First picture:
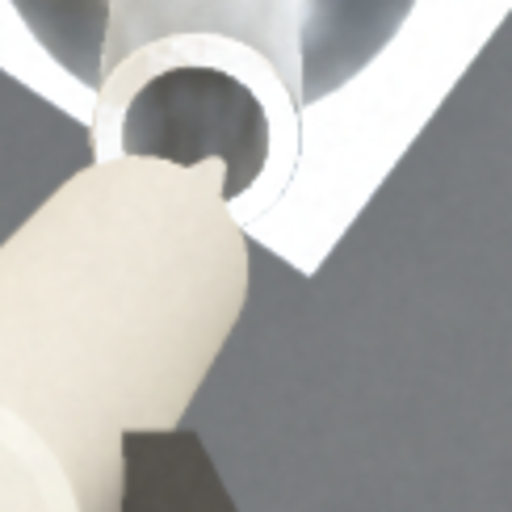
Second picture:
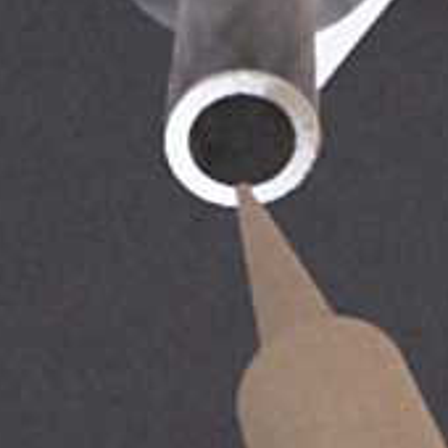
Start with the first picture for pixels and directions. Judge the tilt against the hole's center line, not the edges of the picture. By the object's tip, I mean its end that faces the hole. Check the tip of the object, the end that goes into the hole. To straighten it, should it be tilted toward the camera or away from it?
Toward the camera
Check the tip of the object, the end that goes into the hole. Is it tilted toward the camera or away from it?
Away from it
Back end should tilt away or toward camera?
away
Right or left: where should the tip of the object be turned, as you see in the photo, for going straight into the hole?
left
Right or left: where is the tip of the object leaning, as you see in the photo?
right
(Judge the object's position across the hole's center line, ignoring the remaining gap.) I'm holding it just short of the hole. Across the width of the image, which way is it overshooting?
To the right.
